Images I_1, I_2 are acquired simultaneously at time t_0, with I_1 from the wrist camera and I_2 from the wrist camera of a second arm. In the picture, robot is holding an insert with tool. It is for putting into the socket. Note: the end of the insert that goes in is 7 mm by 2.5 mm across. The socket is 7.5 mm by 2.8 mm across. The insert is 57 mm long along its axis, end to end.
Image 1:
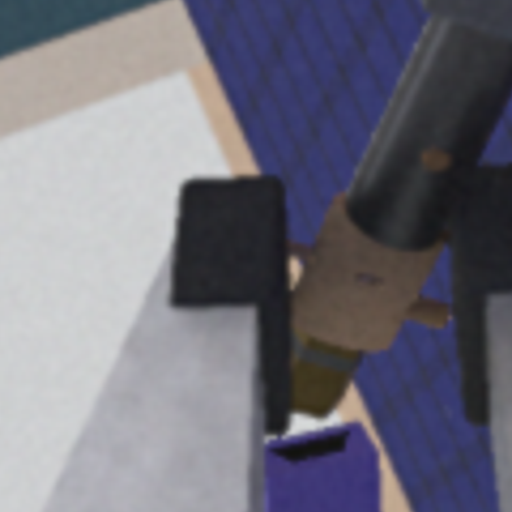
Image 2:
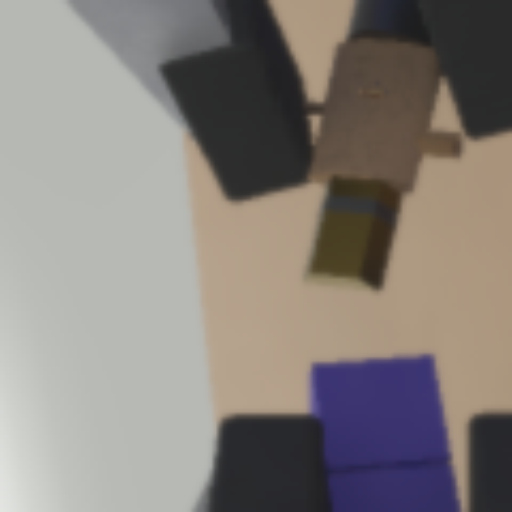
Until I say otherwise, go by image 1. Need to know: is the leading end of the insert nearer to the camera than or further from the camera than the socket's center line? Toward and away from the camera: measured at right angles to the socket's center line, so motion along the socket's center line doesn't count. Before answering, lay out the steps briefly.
Image 1: tip at [299, 404], socket at [313, 448]
Image 2: tip at [337, 282], socket at [370, 376]
Let g be the gap along the axis, d the offset away from image 1's camera, and s the offset to the right in image 1
s ≈ -0.9 mm
In image 1 it looks 3.7 mm out along the axis: 0.83 g + 0.56 d = 3.7
In image 2 it looks 8.1 mm out along the axis: 0.85 g - 0.53 d + 0.07 s = 8.1
Solving: g = 7.1 mm, d = -4.0 mm
So: nearer
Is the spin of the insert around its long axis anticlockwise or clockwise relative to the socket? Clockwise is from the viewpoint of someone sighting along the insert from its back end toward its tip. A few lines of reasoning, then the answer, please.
Across its tip, its midline runs from [261, 394] to [337, 415]
Matched to the socket, that would run from [263, 403] to [336, 406]
So it's rolled about 18° clockwise
So: clockwise
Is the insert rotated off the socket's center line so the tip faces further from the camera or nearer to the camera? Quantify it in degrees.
further, 11°
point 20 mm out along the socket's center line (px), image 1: [300, 245]
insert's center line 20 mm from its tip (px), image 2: [388, 64]
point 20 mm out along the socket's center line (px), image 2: [338, 183]
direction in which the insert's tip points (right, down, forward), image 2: [-0.21, 0.94, -0.27]
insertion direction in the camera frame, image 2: [0.15, 0.85, -0.50]
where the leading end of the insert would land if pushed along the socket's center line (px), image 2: [349, 354]
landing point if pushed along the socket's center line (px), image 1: [304, 476]
